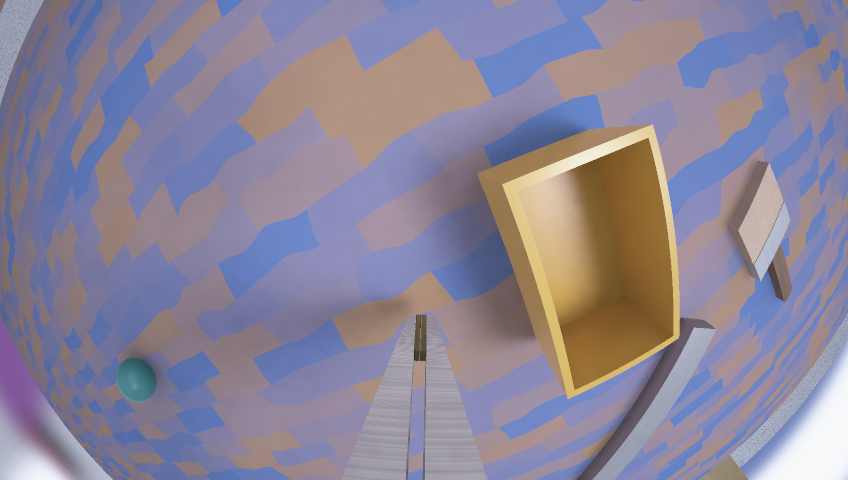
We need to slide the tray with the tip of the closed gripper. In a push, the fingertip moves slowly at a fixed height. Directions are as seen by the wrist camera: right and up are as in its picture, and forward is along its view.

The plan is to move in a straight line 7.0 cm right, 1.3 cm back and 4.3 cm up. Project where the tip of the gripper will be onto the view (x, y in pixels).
[572, 229]

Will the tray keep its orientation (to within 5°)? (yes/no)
no

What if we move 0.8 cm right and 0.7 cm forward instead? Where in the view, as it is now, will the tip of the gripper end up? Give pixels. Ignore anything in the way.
[436, 316]

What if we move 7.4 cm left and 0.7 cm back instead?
[272, 316]

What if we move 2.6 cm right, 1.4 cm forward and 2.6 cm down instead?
[468, 358]

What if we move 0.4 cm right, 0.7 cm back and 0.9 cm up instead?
[430, 305]

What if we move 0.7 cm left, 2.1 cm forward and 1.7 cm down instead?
[409, 340]

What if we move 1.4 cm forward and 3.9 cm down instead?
[421, 380]

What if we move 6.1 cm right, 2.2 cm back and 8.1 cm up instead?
[558, 143]

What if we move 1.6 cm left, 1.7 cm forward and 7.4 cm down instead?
[395, 427]
